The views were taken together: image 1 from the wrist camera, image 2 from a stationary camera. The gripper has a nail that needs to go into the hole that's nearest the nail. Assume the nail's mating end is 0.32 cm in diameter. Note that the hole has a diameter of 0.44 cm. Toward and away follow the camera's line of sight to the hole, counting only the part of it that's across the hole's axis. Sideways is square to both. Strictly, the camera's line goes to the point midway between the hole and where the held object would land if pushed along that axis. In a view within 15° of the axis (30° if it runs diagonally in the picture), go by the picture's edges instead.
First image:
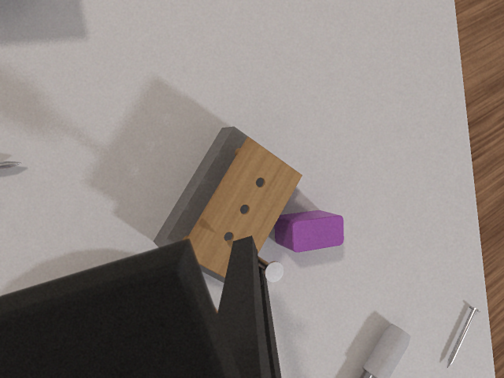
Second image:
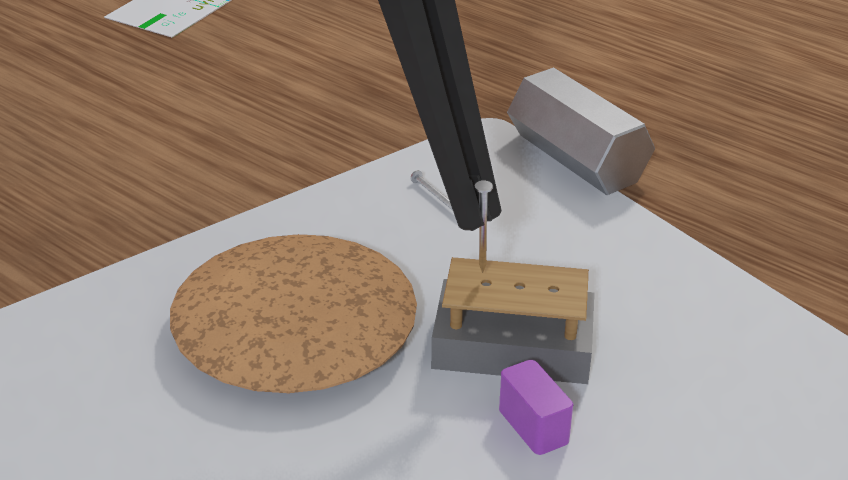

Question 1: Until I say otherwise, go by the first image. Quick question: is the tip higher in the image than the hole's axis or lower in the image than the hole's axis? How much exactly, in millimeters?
1.8 mm lower
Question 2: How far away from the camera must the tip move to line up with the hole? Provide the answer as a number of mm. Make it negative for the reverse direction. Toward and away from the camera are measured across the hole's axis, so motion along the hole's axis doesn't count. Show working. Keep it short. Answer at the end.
The first image: tip at (227, 240), hole at (229, 237)
The second image: tip at (482, 272), hole at (486, 282)
Let g be the gap along the axis, d the offset away from the first image's camera, and s the offset downward in the first image
s ≈ 1.8 mm
In the first image it looks 0.0 mm out along the axis: 0.4 g + 0.92 d - 0.01 s = 0.0
In the second image it looks 4.0 mm out along the axis: 0.79 g - 0.61 d + 0.04 s = 4.0
Solving: g = 3.7 mm, d = -1.6 mm
Final answer: +1.6
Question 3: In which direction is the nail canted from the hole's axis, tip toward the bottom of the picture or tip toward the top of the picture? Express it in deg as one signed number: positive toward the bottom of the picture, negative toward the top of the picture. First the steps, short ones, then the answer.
Tip at (227, 240)
30 mm back along its center line: (256, 260)
If it were straight, that would be at (255, 257)
The difference has a component of 1.9 px toward the bottom of the picture
At about 2.74 px/mm, that's 1.9 / 2.74 = 0.7 mm
Its rear end leans asin(0.7 / 30) = 1° that way, so its tip points toward the top of the picture
Final answer: -1
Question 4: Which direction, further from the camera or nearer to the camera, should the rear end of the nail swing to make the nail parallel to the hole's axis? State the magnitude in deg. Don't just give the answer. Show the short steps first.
If it were straight, the nail would be seen about 23° from end-on
It's seen about 26° from end-on
Its rear end leans 26 - 23 = 3° further from the camera, so its tip points nearer to the camera
Final answer: 3° nearer
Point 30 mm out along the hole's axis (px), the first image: (256, 252)
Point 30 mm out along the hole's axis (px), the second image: (489, 223)
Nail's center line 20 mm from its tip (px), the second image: (483, 234)
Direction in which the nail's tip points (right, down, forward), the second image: [0.02, 0.79, 0.62]
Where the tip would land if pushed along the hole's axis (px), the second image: (482, 279)
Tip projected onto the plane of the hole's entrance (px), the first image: (224, 238)
